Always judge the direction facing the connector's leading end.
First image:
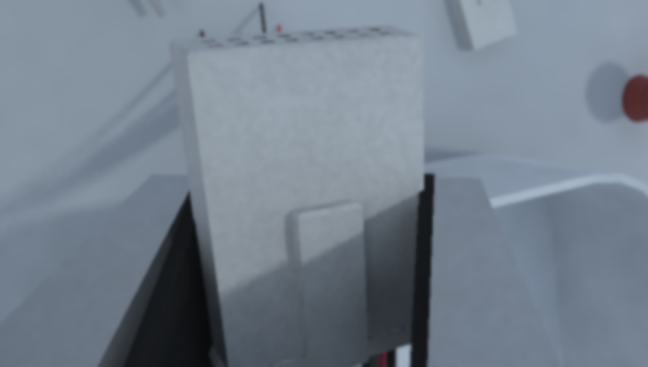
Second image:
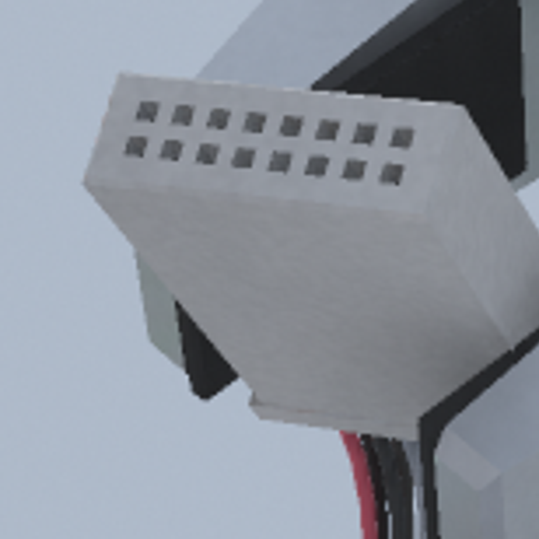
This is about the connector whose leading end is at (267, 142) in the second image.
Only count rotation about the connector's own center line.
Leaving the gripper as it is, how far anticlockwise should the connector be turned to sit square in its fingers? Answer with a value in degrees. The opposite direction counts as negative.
-30
